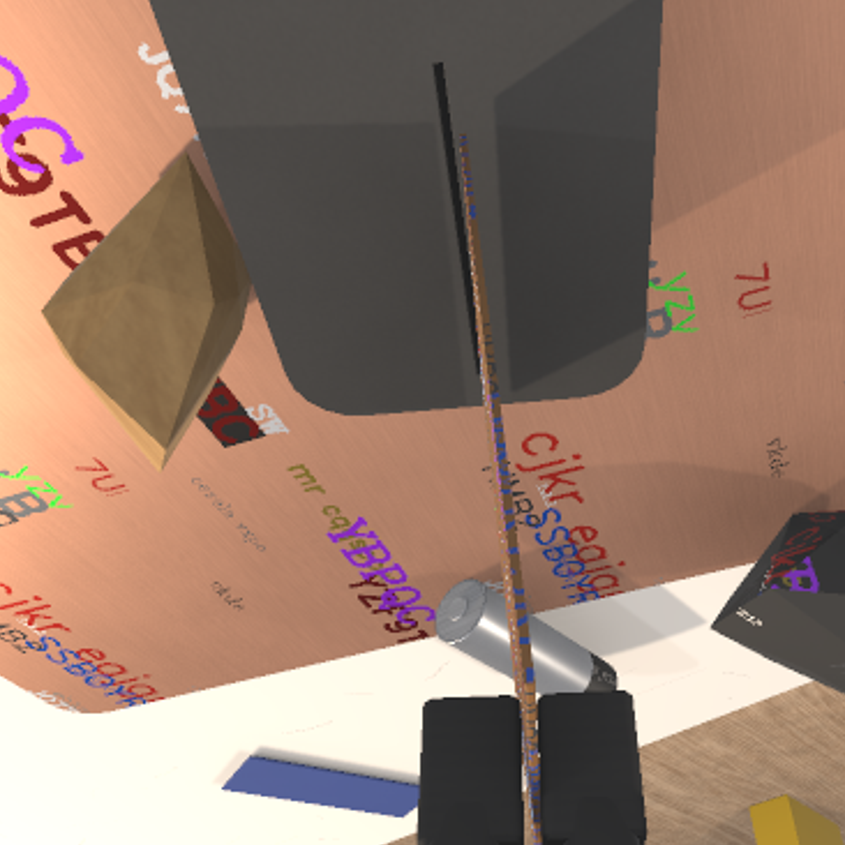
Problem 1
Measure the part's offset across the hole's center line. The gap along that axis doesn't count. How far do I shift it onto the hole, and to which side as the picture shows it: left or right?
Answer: 2.0 mm to the left

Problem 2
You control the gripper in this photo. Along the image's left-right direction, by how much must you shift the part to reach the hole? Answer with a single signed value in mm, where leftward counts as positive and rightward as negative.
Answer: +2.0 mm

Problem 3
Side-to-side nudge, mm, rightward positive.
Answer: -2.0 mm

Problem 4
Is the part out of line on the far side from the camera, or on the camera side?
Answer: On the far side from the camera, 7.7 mm.

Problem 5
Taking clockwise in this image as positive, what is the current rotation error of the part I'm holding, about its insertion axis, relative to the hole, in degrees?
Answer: +2.0°

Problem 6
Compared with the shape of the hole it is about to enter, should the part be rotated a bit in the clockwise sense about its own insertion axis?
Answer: No

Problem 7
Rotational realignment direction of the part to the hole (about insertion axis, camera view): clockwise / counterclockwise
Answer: counterclockwise

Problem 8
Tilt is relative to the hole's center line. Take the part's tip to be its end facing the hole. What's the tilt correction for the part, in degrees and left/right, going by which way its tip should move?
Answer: 2.7° right

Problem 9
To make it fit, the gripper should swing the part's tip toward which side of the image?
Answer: Right

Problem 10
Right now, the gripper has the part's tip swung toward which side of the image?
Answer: Left
